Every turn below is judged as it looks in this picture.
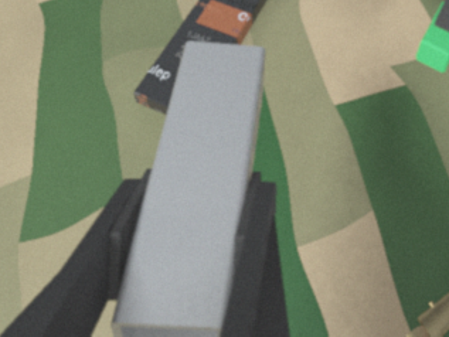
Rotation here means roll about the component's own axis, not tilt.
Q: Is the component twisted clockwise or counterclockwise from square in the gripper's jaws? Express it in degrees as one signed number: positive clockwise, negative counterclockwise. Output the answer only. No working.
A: 5

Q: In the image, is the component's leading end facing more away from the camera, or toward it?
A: away
